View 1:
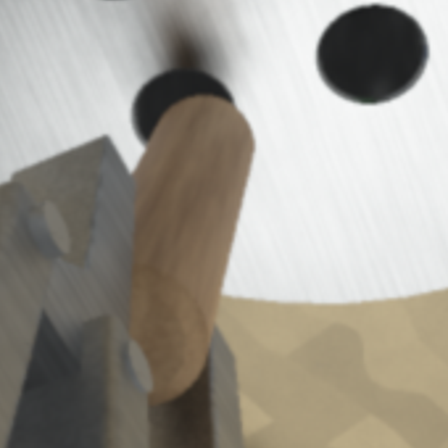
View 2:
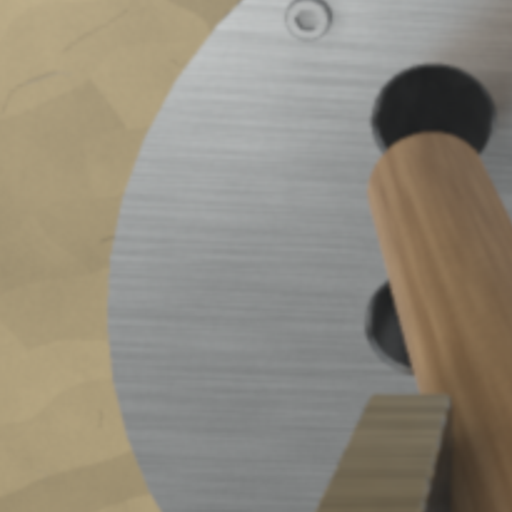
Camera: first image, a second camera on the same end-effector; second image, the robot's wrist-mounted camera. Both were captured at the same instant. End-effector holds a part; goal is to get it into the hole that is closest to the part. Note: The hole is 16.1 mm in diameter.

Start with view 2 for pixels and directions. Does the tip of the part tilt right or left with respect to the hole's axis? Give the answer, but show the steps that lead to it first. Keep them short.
Tip at (425, 182)
50 mm back along its center line: (501, 381)
If it were straight, that would be at (377, 388)
The difference has a component of 118.5 px right
At about 10.37 px/mm, that's 118.5 / 10.37 = 11.4 mm
Its back end leans asin(11.4 / 50) = 13° that way, so its tip points left
Answer: Left
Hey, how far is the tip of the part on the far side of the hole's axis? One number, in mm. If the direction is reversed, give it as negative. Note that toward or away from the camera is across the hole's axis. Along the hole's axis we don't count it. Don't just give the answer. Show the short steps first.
View 2: tip at (425, 182), hole at (434, 122)
View 1: tip at (205, 141), hole at (183, 116)
Let g be the gap along the axis, d the offset away from view 2's camera, and s the offset to the right in view 2
s ≈ 0.7 mm
In view 2 it looks 7.9 mm out along the axis: 0.36 g + 0.93 d = 7.9
In view 1 it looks 3.9 mm out along the axis: 0.42 g - 0.19 d - 0.89 s = 3.9
Solving: g = 12.4 mm, d = 3.7 mm
Answer: 3.7
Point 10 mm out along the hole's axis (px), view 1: (182, 143)
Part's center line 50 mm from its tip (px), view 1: (169, 236)
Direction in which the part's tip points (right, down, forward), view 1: [0.26, -0.23, 0.94]
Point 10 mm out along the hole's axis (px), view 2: (428, 149)
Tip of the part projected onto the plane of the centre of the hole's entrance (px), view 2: (433, 148)
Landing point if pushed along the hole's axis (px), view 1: (205, 109)
